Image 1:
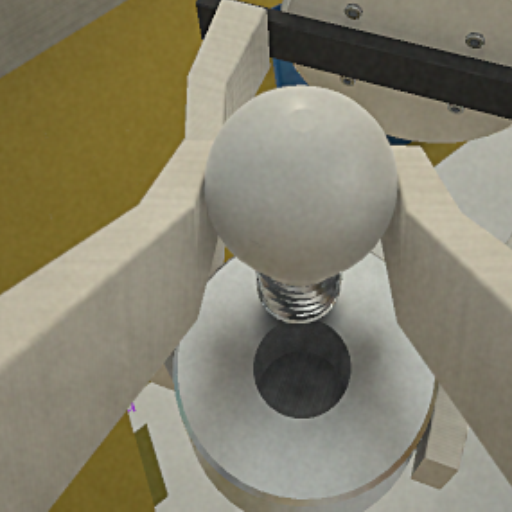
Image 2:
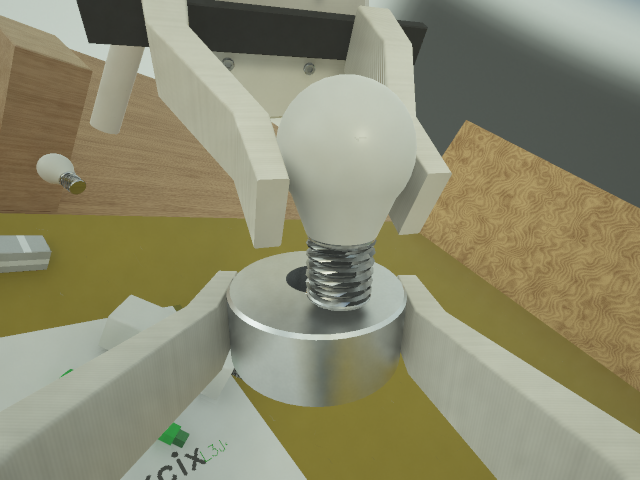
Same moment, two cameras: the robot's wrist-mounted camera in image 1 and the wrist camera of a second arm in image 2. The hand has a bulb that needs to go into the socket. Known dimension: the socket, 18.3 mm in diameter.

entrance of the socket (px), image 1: (302, 365)
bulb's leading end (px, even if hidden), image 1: (298, 285)
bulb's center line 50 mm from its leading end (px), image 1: (303, 125)
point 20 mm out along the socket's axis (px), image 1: (304, 320)
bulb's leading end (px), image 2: (338, 294)
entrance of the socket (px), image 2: (317, 278)
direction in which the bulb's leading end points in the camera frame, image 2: [-0.03, 0.94, 0.35]
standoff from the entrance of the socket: 2.4 mm
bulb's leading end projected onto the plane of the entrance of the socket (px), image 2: (338, 302)
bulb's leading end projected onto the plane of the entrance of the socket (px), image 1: (298, 290)
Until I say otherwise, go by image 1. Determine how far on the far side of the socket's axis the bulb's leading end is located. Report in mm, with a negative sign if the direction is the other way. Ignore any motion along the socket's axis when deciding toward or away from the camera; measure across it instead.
14.7
